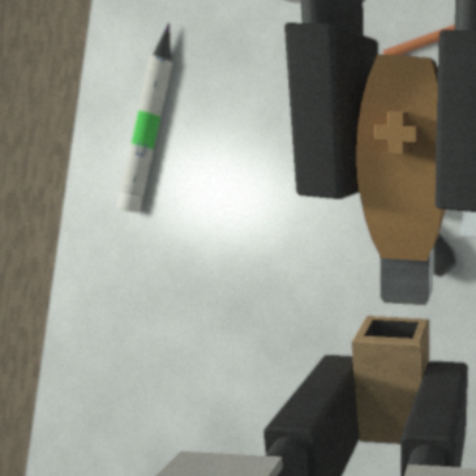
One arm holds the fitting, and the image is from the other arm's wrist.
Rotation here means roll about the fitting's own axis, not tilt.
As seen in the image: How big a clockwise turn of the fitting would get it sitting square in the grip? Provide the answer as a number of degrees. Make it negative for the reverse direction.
9
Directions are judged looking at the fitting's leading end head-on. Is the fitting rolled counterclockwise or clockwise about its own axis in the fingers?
clockwise
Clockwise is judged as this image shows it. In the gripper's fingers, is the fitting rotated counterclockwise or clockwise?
counterclockwise
